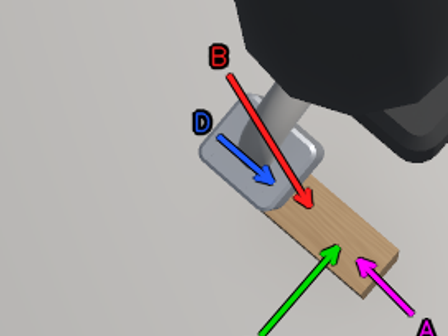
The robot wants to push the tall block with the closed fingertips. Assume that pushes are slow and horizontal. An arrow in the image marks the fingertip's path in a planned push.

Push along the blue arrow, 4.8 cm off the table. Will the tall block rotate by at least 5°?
No.
